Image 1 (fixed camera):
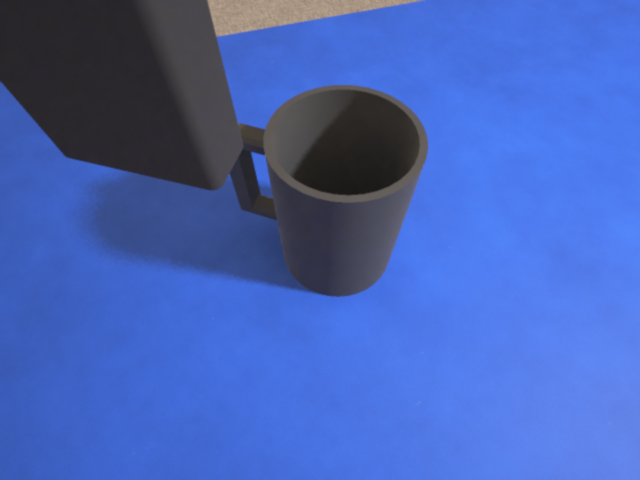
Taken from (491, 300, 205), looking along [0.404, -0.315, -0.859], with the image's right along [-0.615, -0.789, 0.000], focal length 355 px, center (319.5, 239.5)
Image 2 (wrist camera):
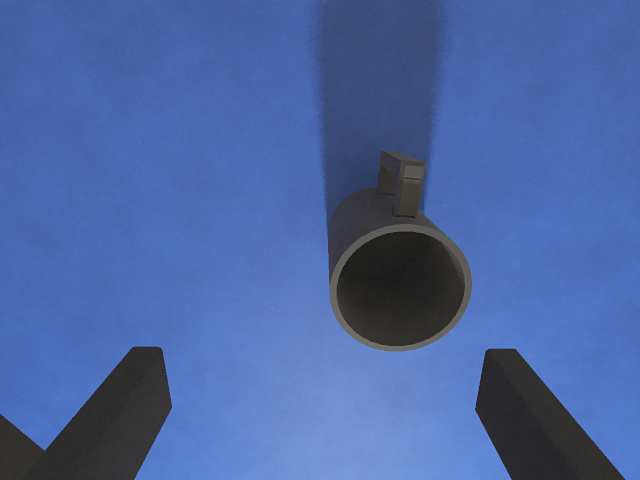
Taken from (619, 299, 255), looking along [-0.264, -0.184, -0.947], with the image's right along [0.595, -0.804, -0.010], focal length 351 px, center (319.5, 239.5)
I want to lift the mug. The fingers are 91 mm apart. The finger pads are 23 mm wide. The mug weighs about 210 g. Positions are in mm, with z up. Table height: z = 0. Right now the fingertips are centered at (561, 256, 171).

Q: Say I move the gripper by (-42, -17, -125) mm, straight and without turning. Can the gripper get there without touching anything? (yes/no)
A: no

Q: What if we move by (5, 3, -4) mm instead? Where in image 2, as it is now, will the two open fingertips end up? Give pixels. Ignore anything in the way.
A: (174, 353) and (478, 354)

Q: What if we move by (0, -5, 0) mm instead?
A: (183, 386) and (492, 388)
